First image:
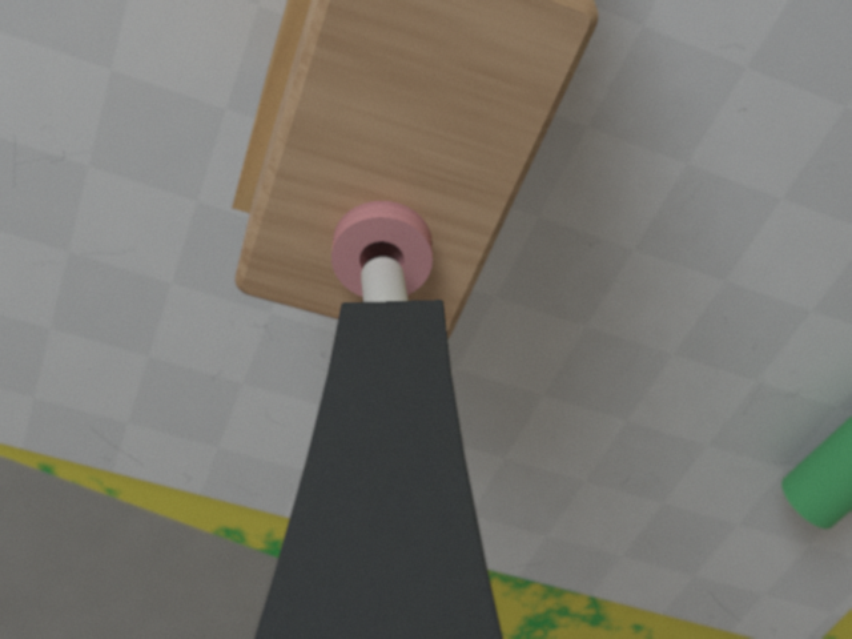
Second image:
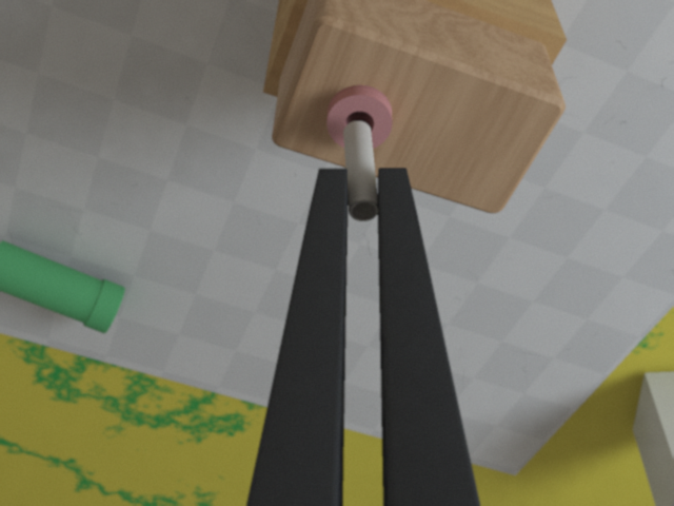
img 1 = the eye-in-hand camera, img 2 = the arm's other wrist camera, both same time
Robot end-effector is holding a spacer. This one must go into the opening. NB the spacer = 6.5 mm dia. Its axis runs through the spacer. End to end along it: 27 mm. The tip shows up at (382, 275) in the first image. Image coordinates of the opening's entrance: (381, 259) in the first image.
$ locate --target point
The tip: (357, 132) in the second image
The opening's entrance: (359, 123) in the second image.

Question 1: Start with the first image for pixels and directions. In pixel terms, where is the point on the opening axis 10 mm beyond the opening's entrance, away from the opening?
(379, 298)
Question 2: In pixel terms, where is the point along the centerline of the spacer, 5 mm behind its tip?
(384, 293)
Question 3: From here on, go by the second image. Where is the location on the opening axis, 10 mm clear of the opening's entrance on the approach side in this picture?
(359, 147)
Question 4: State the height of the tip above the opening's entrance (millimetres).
3.4 mm
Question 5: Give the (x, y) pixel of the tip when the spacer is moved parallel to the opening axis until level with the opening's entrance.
(357, 124)
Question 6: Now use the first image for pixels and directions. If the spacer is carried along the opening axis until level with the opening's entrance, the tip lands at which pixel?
(383, 262)
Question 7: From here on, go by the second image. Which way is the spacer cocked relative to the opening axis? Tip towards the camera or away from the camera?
towards
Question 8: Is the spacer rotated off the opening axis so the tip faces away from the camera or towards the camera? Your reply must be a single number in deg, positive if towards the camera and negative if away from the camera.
6
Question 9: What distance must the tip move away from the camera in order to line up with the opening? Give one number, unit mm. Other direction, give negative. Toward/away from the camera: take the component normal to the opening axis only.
-0.1
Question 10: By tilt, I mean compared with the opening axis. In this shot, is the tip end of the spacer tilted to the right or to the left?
It's tilted to the left.
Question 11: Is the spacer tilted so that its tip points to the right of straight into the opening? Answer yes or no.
no
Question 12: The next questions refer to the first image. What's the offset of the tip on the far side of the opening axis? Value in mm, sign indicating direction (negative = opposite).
0.6
